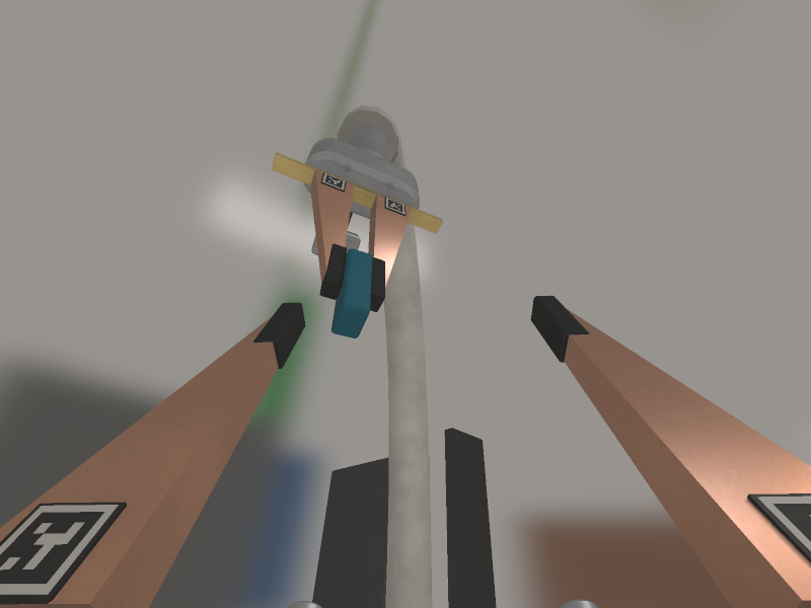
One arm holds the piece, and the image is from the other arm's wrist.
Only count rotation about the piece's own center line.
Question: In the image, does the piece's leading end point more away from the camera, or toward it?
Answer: Toward
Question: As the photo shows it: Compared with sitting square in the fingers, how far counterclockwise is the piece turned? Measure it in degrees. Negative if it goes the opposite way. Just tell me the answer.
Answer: 2
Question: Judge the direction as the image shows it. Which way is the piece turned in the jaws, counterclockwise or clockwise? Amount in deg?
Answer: 2 degrees counterclockwise
